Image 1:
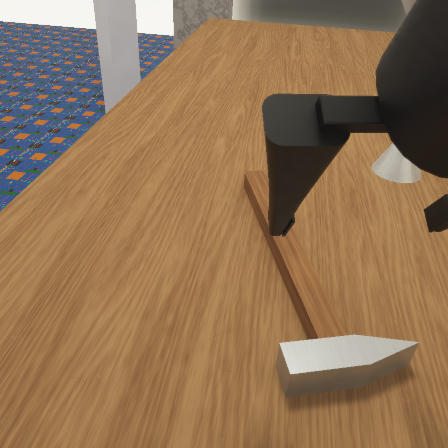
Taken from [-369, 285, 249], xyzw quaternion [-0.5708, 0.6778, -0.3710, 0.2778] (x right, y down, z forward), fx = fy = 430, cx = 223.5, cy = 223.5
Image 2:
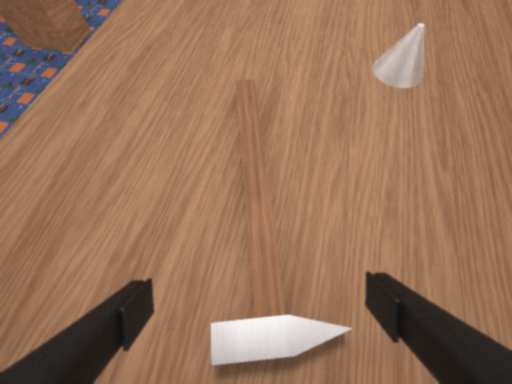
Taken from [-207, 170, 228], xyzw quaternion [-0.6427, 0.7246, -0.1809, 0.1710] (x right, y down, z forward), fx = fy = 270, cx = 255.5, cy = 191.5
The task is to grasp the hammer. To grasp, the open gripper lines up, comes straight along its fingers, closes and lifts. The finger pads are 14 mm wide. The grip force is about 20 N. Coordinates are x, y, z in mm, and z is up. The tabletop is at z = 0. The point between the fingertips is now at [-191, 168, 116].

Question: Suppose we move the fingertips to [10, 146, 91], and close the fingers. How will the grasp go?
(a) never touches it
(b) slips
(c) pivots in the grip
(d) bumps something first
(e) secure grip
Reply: a

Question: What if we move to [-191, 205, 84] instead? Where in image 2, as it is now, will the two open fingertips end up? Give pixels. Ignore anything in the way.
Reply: [101, 313] and [270, 308]
